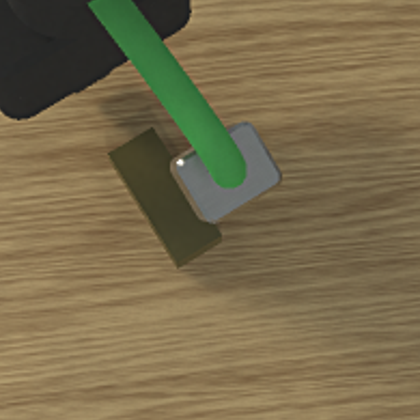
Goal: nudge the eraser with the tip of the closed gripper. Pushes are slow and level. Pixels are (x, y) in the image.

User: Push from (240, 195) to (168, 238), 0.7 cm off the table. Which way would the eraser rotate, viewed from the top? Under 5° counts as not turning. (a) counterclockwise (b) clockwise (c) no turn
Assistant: b
